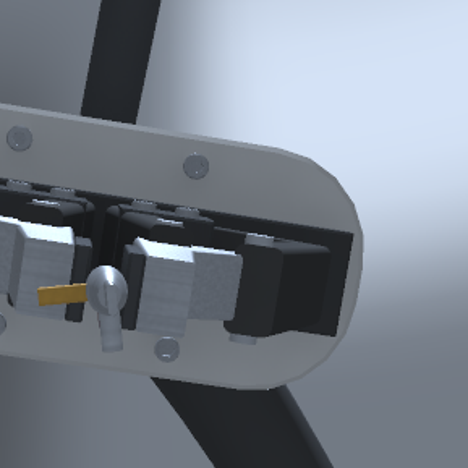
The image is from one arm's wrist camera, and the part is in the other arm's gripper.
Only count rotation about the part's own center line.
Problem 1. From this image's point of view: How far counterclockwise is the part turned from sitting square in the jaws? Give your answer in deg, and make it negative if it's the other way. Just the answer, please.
14
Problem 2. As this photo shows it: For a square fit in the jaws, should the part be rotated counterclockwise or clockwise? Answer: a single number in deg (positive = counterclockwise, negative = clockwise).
-14
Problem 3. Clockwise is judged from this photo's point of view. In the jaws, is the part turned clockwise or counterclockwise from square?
counterclockwise
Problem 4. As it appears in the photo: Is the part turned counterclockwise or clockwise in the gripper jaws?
counterclockwise
